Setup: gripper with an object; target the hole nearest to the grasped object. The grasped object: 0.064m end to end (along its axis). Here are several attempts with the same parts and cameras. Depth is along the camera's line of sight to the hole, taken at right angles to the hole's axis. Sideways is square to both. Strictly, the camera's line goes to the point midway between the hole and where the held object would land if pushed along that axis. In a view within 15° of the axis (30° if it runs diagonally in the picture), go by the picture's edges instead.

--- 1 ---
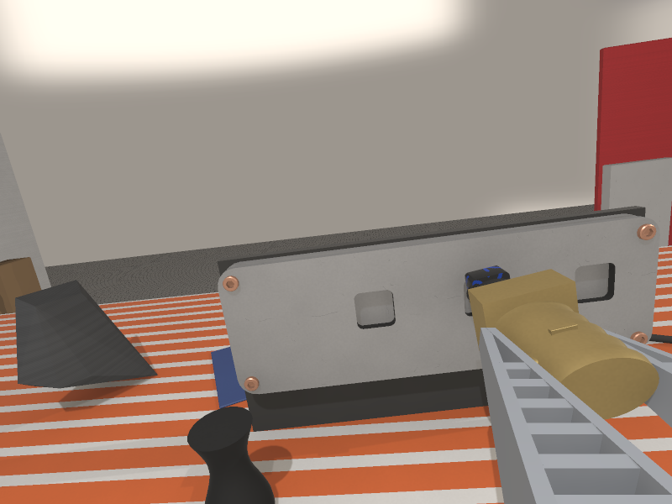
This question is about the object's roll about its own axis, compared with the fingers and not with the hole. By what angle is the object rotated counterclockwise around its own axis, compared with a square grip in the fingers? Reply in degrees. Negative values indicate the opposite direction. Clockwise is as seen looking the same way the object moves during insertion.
14.9
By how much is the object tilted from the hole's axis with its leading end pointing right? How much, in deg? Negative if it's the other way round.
-0.3
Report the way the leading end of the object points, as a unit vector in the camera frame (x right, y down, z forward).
[0.00, -0.25, 0.97]

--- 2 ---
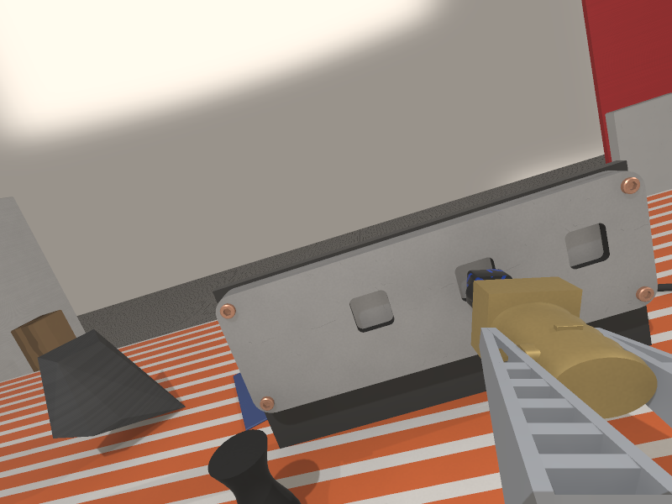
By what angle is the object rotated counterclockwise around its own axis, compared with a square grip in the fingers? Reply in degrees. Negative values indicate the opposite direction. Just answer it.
2.8
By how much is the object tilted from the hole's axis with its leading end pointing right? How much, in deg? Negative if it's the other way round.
0.0
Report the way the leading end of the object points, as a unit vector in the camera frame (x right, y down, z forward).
[0.00, -0.24, 0.97]

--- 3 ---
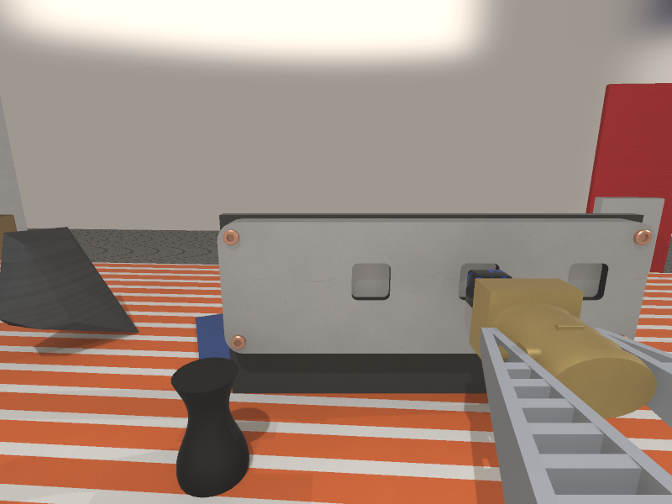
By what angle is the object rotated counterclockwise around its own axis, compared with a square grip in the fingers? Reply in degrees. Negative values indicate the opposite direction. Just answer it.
0.0
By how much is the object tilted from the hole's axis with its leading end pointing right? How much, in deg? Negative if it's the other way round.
0.0
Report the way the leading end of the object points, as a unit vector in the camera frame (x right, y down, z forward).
[0.00, -0.24, 0.97]

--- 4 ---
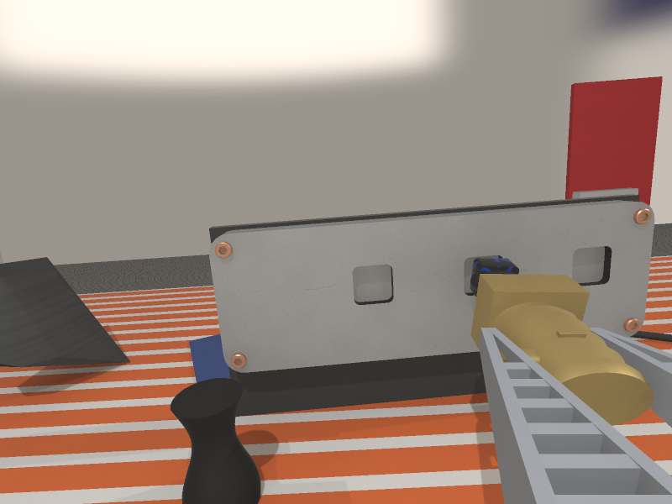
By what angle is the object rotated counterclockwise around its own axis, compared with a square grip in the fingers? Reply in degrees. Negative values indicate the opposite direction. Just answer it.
0.1
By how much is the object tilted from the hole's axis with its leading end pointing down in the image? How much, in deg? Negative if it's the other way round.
-10.1
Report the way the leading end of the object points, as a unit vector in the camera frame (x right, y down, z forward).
[0.03, -0.35, 0.93]

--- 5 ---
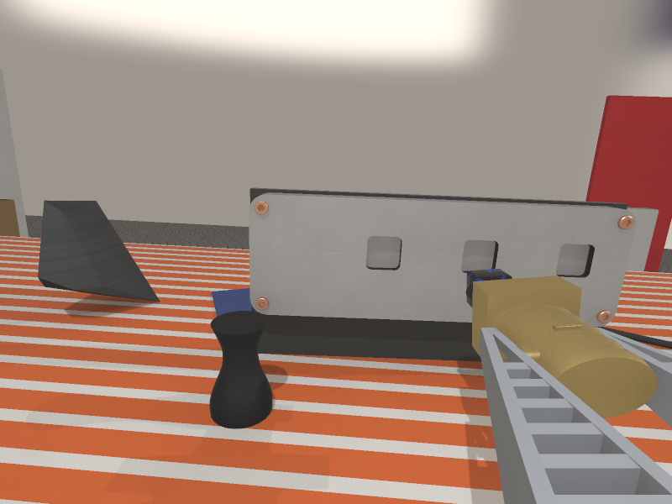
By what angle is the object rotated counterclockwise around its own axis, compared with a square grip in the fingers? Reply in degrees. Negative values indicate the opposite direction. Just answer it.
4.2
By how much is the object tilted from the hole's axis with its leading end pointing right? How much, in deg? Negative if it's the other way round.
0.0
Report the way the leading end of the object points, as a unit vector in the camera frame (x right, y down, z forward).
[0.00, -0.24, 0.97]

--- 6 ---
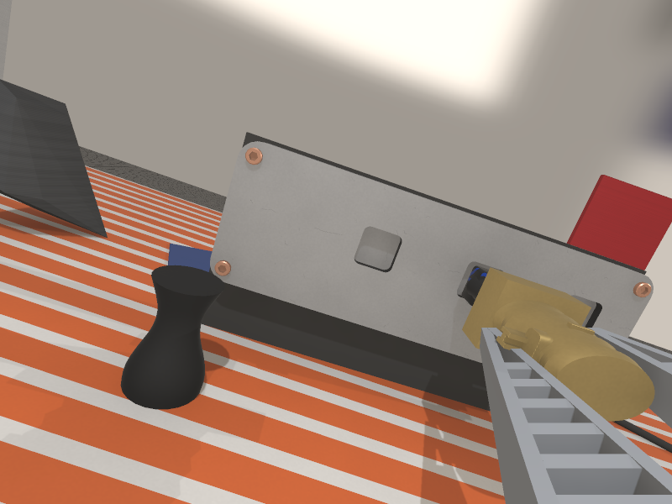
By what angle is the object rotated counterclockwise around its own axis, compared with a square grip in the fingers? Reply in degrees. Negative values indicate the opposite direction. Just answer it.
-18.7
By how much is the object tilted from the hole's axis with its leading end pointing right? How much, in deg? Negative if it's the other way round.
-0.3
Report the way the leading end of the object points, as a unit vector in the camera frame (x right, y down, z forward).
[-0.01, -0.24, 0.97]
